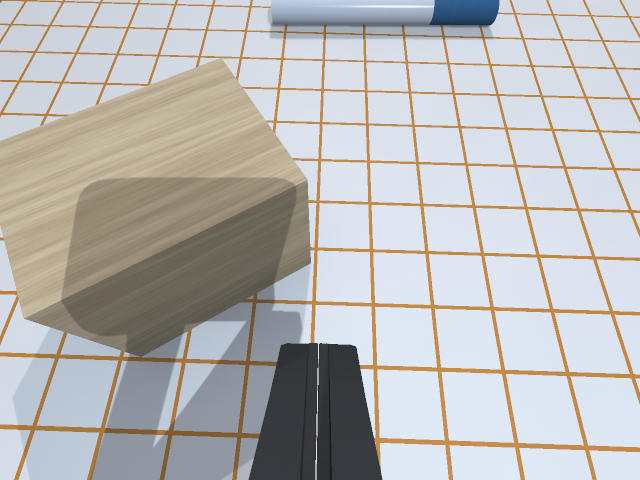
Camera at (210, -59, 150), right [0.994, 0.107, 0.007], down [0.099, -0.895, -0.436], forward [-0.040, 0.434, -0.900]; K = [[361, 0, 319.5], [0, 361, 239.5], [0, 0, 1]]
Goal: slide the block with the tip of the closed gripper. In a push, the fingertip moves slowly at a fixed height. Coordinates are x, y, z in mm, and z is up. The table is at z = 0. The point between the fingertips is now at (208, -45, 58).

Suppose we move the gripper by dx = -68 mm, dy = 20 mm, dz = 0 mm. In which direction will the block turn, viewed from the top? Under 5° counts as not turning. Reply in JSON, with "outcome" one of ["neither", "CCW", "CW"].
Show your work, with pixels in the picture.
The push goes from (318, 351) to (83, 250).
In the picture, it goes mostly left.
The center of mass is at (178, 216). Projected to the push's height, it's at (150, 176).
The push's line passes below the center of mass.
Pushing left, below the center of mass, turns it clockwise.
Answer: {"outcome": "CW"}
